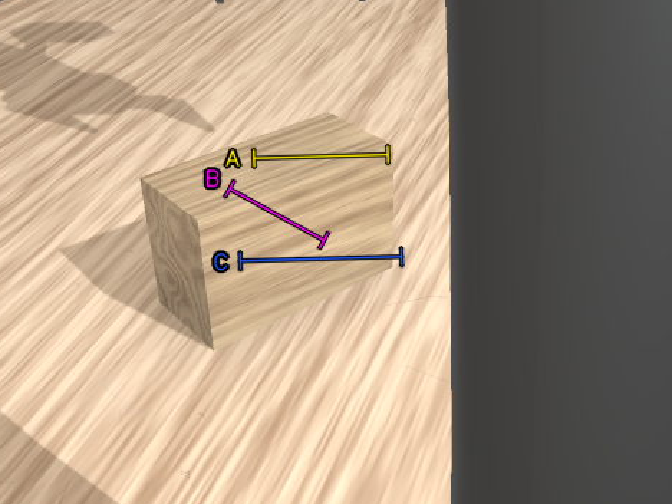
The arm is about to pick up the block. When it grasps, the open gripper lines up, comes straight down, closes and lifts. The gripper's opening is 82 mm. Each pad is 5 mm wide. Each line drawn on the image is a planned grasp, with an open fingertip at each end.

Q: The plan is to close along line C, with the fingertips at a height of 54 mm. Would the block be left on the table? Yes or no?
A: Yes
